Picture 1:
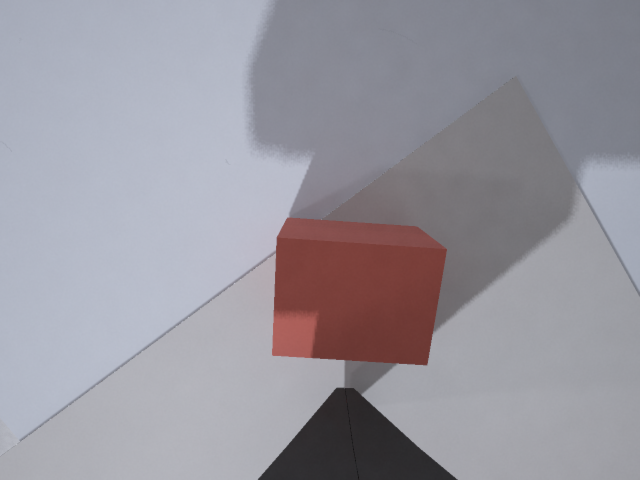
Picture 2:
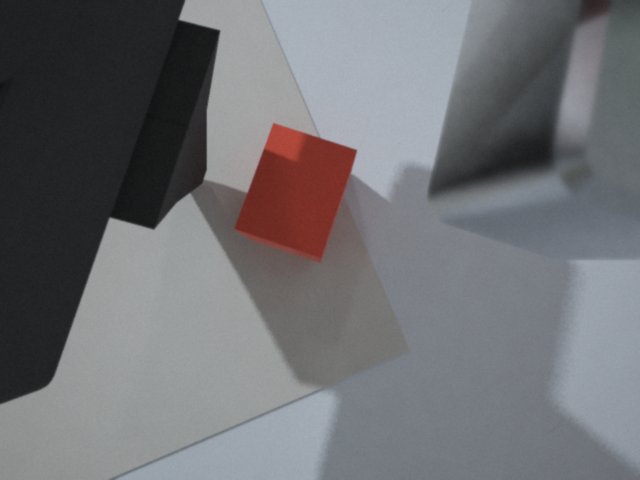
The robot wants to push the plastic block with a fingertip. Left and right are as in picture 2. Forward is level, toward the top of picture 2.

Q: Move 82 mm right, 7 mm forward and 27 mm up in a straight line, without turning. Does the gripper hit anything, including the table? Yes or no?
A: Yes
